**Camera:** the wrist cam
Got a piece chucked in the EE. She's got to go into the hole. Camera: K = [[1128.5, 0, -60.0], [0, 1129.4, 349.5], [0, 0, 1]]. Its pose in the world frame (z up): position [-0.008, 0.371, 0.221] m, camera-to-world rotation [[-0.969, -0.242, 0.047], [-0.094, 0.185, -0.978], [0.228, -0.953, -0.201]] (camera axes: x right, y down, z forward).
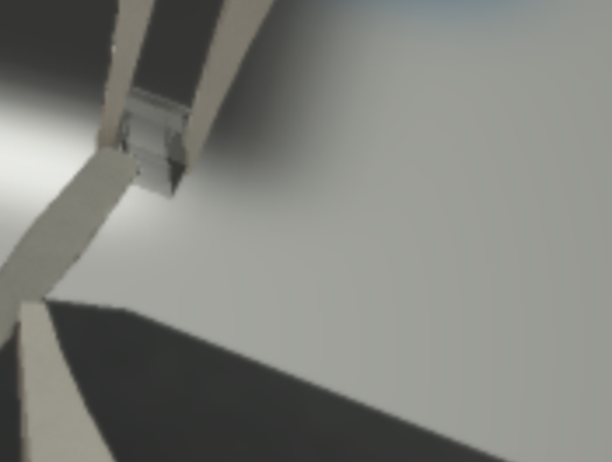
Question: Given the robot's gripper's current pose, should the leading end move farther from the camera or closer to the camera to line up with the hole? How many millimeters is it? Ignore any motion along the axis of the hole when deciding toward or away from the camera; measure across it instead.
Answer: farther, 5.7 mm

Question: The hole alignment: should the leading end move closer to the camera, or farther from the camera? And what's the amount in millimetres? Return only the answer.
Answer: farther, 5.7 mm

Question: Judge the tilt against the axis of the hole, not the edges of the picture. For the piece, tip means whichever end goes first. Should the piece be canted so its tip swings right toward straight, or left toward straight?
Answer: Left

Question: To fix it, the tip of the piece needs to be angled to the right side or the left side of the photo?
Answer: It needs to be angled to the left side.

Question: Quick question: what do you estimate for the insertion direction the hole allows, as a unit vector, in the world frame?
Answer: [0.00, -0.96, 0.30]

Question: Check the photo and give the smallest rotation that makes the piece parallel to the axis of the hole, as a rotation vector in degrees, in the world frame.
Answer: [-1, 3, 10]

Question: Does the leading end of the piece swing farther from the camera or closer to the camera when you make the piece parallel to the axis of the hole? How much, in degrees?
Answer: closer, 4.1°

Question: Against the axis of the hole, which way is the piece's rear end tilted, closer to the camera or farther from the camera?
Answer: closer

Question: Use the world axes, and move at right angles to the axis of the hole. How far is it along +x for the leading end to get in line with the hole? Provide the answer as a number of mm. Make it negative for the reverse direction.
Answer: -6.3

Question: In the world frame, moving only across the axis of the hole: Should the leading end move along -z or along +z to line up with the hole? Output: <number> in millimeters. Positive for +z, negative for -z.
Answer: -4.1
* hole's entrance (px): (147, 170)
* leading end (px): (122, 156)
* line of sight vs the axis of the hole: 18.4°
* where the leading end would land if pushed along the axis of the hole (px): (122, 143)
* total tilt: 10.5°
